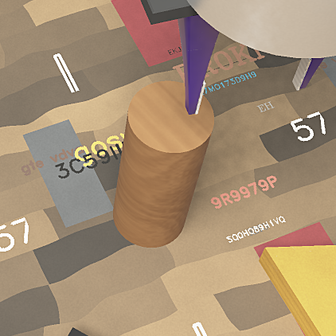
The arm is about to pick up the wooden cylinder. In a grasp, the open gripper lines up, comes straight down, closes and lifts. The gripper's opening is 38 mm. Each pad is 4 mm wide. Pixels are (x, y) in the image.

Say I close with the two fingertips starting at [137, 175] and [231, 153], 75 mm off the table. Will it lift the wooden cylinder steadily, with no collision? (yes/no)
no
